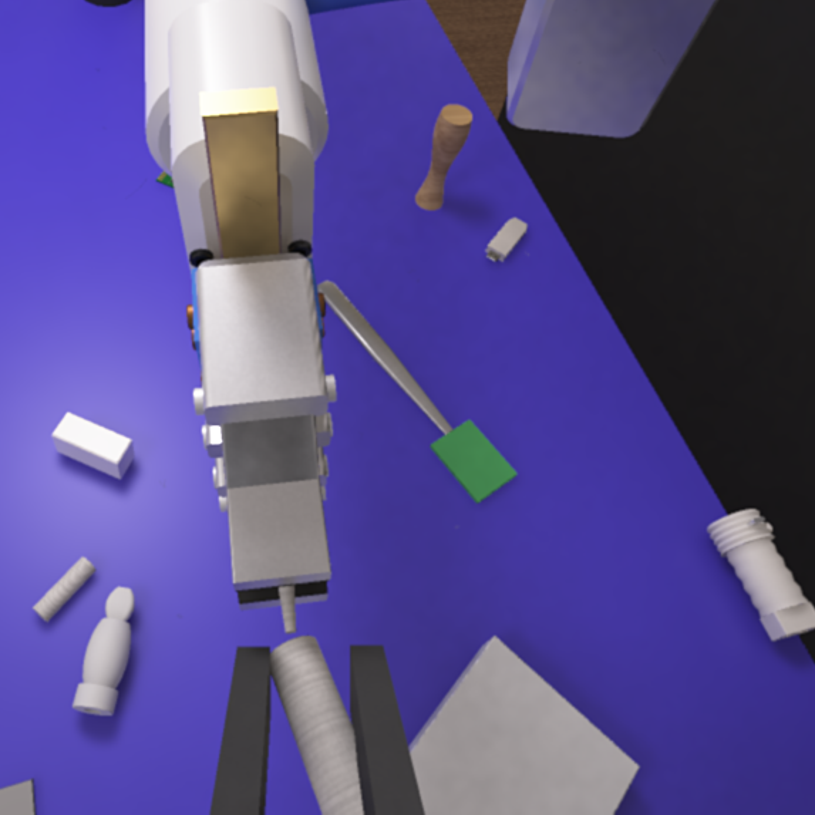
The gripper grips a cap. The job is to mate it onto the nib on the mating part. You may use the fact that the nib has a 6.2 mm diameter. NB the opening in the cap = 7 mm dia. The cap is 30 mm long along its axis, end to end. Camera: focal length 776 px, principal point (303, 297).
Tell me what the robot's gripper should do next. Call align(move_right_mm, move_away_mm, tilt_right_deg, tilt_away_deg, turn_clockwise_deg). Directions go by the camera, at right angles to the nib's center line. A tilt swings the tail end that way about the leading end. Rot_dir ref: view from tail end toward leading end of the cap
align(0.3, -4.3, -16, 9, 0)
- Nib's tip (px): (290, 632)
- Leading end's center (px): (290, 649)
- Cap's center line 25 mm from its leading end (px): (351, 804)
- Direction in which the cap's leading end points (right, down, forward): [-0.38, -0.65, 0.65]
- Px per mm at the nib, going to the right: 5.8
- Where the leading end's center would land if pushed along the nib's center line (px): (289, 637)
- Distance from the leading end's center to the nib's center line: 4 mm
